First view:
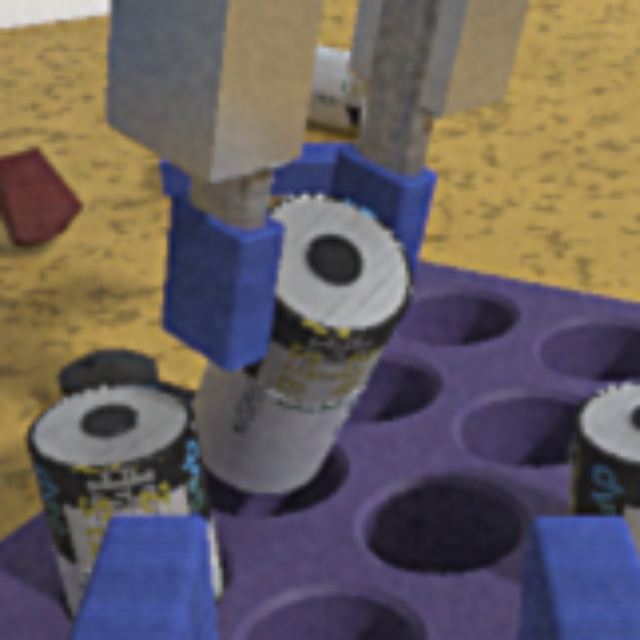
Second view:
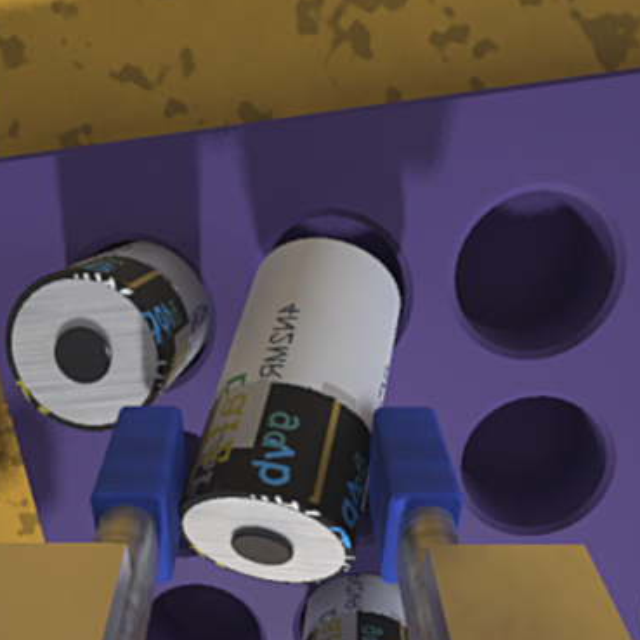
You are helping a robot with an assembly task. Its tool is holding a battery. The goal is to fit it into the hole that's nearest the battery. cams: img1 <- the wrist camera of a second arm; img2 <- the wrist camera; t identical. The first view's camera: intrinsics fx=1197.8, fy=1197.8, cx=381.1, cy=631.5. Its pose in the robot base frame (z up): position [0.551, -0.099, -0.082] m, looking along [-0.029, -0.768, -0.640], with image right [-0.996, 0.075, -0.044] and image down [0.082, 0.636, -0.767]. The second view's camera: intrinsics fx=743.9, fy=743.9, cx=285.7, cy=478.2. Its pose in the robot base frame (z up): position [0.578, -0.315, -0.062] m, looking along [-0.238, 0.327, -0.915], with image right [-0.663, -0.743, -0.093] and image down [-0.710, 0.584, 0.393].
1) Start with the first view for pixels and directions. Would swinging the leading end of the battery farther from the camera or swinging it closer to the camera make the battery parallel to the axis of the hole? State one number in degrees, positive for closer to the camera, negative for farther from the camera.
+30
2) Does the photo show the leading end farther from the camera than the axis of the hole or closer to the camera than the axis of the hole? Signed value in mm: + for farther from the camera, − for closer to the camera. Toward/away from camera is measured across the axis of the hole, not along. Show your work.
Leading end at [257, 432], hole at [268, 471]
Gap along the axis ≈ 8.1 mm
Pushed straight in, it lands at [262, 469]
Its miss has a component of 2.3 px farther from the camera
Scale that way ≈ 2.78 px/mm
Offset = 2.3 / 2.78 = 0.8 mm
So: +0.8
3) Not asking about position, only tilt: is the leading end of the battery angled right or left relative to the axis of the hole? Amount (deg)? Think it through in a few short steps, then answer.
Leading end at [257, 432]
50 mm back along its center line: [333, 262]
If it were straight, that would be at [223, 160]
The difference has a component of 93.8 px right
At about 6.44 px/mm, that's 93.8 / 6.44 = 14.6 mm
Its rear end leans asin(14.6 / 50) = 17° that way, so its leading end points left
So: 17° left
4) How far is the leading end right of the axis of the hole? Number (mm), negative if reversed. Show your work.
Leading end at [257, 432], hole at [268, 471]
Gap along the axis ≈ 8.1 mm
Pushed straight in, it lands at [262, 469]
Its miss has a component of 5.5 px left
Scale that way ≈ 5.25 px/mm
Offset = 5.5 / 5.25 = 1.0 mm
So: -1.0
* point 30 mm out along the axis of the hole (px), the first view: [250, 325]
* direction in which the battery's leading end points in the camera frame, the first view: [-0.32, 0.37, 0.87]
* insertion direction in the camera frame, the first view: [0.04, 0.77, 0.64]
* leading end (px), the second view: [326, 297]
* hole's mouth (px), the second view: [328, 297]
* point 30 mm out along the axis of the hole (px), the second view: [320, 331]
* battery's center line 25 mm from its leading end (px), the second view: [298, 406]
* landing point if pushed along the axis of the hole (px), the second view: [328, 289]
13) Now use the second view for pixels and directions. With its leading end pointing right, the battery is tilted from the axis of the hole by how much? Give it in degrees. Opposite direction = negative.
+7
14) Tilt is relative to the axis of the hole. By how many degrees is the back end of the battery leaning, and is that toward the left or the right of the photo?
7°, toward the left.
